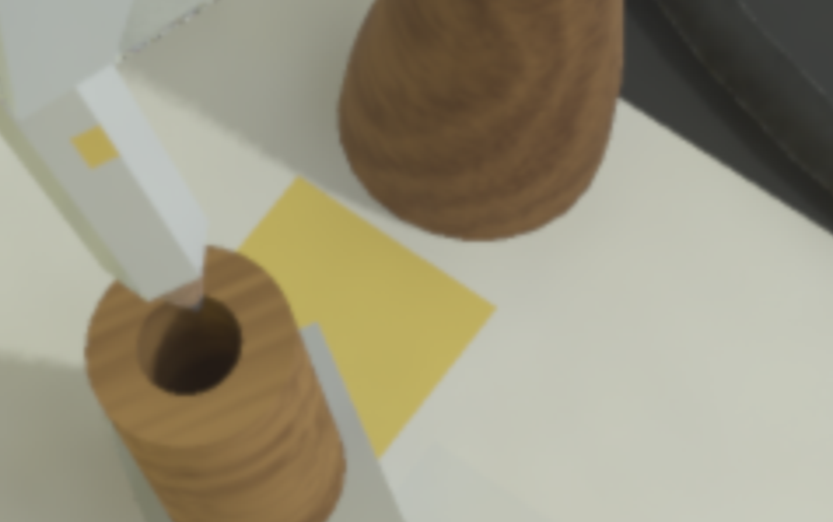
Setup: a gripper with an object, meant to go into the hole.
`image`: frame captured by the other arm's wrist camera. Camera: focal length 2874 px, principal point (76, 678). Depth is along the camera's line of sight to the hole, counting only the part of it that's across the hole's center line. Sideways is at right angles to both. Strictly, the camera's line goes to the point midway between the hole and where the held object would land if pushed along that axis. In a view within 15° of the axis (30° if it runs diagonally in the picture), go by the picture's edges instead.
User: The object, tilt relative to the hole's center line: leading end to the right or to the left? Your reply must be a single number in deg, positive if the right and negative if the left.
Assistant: 3
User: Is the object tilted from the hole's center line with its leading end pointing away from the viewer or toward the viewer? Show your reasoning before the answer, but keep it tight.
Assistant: If it were straight, the object would be seen about 24° from end-on
It's seen about 19° from end-on
Its back end leans 24 - 19 = 5° toward the viewer, so its leading end points away from the viewer
So: away
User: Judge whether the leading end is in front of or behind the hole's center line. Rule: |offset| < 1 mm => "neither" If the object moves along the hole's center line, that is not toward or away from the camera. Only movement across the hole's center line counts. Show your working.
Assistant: Leading end at (196, 304), hole at (189, 344)
Gap along the axis ≈ 13.2 mm
Pushed straight in, it lands at (222, 360)
Its miss has a component of 29.2 px toward the viewer
Scale that way ≈ 10.71 px/mm
Offset = 29.2 / 10.71 = 2.7 mm
So: in front
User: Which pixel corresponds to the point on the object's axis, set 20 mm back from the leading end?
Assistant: (146, 232)
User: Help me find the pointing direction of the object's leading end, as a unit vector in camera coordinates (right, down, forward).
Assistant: [0.23, 0.15, 0.96]
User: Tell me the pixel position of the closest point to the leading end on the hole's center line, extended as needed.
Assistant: (161, 288)
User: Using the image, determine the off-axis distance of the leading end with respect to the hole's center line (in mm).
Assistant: 3.4
